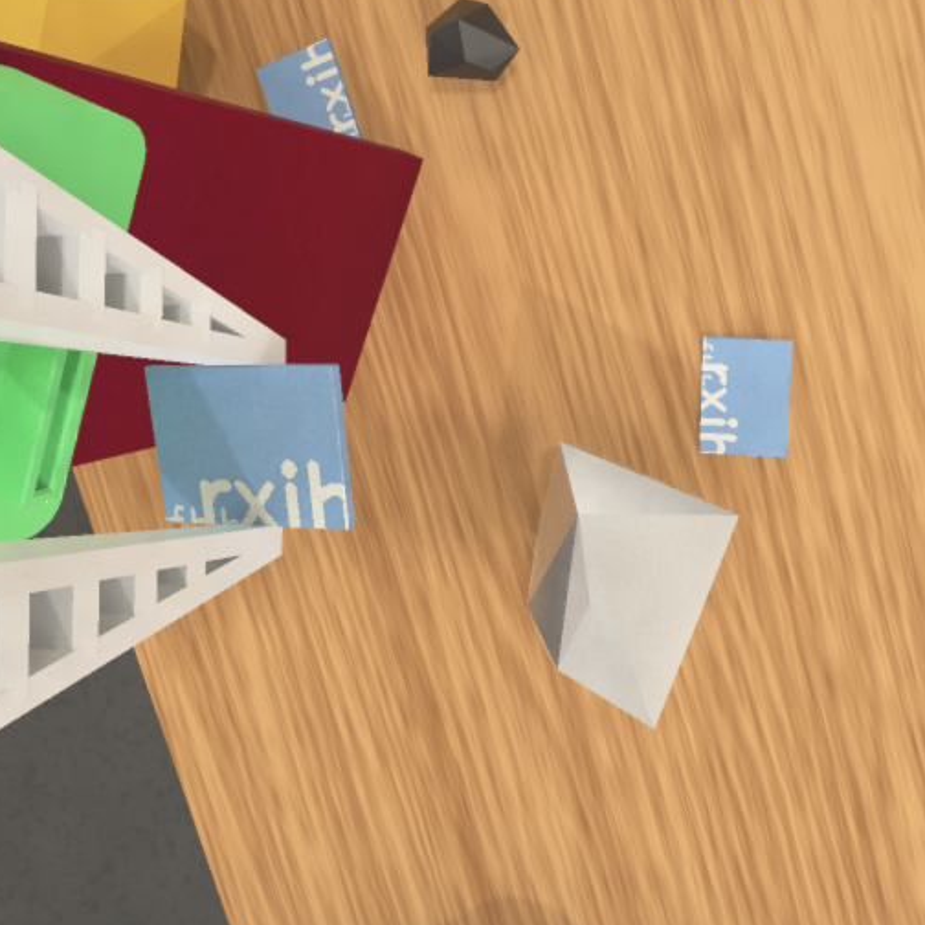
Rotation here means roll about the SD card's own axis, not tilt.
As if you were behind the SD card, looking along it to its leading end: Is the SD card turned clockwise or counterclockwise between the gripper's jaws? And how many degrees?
12.2° counterclockwise
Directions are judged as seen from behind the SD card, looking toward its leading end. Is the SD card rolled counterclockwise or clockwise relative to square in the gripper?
Counterclockwise
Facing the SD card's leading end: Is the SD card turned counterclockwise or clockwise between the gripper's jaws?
Clockwise
